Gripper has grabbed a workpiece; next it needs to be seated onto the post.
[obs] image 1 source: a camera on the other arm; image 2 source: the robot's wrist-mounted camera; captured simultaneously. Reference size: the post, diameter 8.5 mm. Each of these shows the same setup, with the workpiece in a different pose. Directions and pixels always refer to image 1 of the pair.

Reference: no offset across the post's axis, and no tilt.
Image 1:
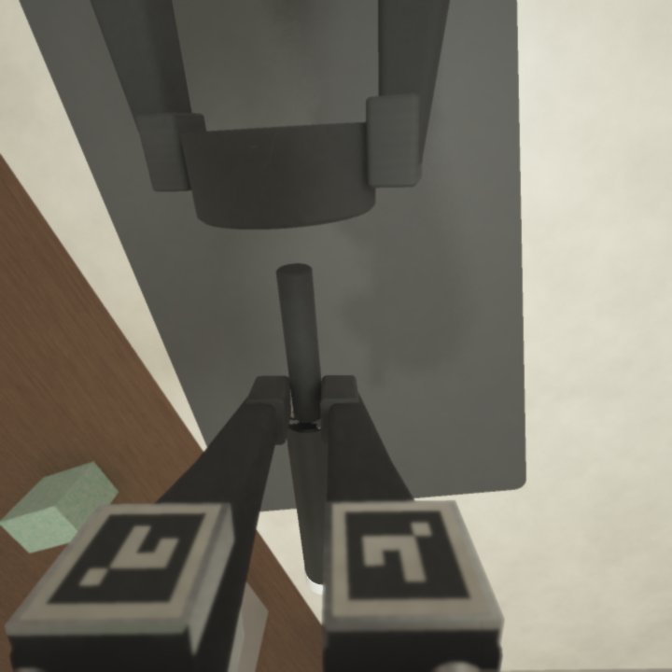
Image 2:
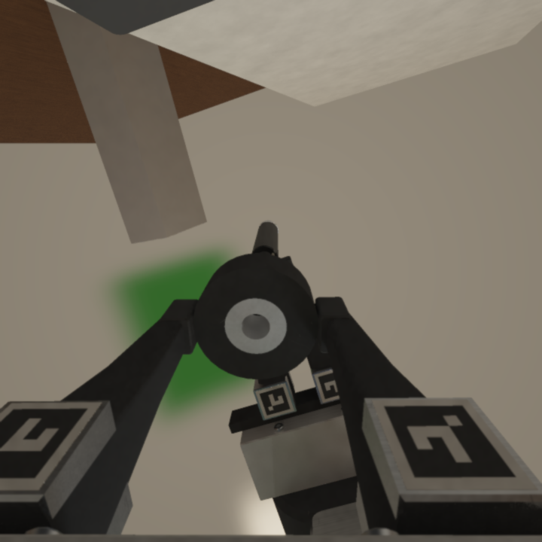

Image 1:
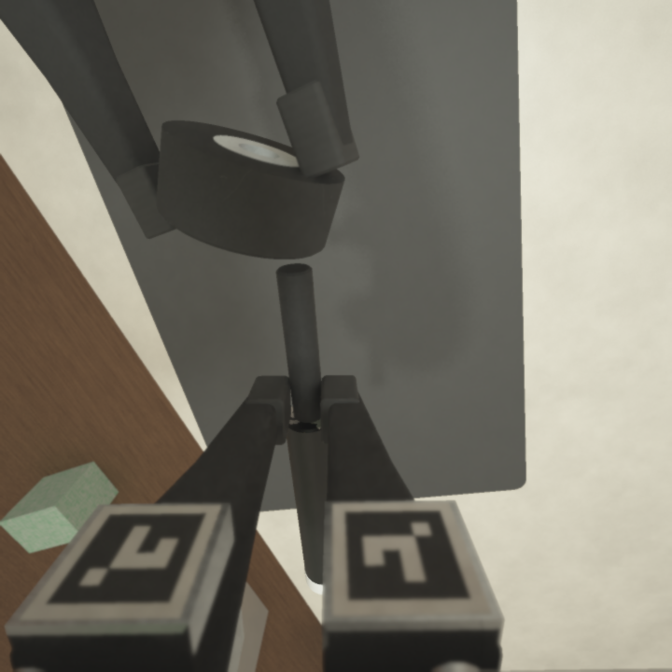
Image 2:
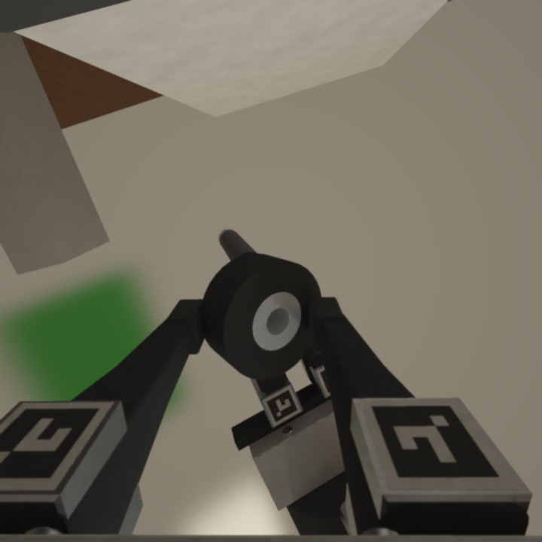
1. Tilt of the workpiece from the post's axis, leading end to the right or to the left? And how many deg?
19° left
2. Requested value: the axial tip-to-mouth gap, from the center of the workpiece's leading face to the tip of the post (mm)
9.9

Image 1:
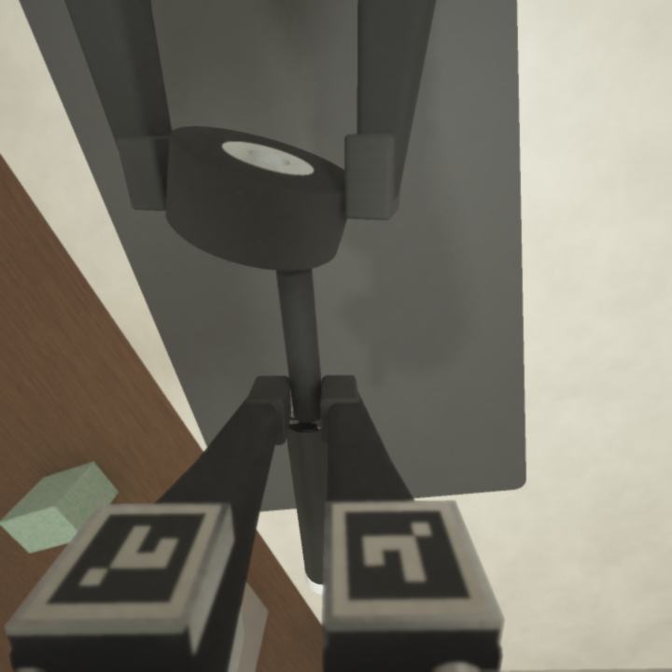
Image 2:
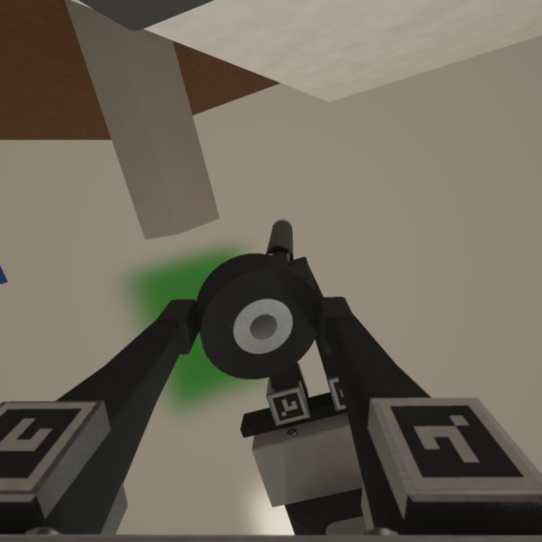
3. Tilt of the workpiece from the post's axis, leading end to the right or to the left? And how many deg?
18° left
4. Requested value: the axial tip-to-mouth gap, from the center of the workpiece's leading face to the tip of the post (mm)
8.6

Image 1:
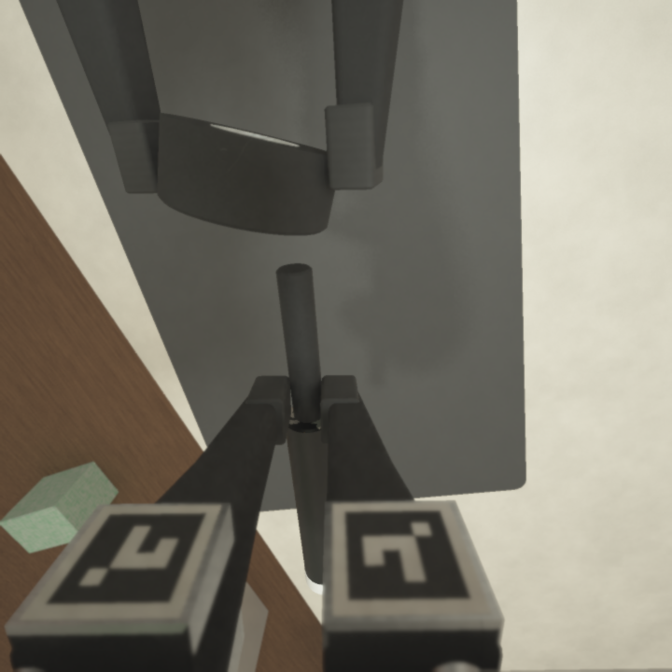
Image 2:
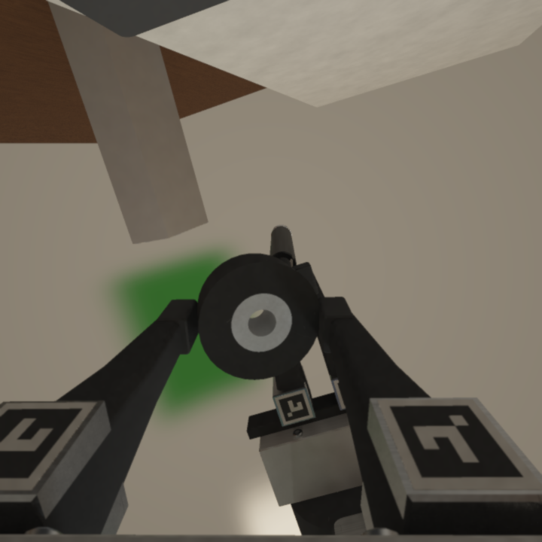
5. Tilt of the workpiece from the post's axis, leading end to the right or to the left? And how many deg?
16° left
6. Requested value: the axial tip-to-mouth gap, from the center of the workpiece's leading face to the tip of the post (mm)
12.3
